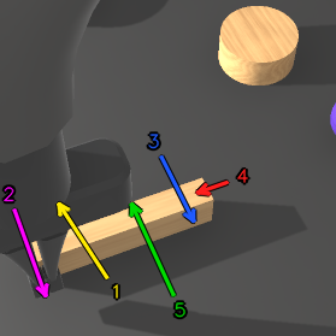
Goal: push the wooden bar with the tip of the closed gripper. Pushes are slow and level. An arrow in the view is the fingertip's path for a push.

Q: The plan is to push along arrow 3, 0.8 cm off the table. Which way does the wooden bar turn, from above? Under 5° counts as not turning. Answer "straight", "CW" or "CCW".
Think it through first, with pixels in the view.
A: The push goes from [161, 157] to [193, 220].
In the view, it goes mostly down.
The center of mass is at [120, 229].
The push's line passes right of the center of mass.
Pushing down, right of the center of mass, turns it clockwise.
Answer: CW
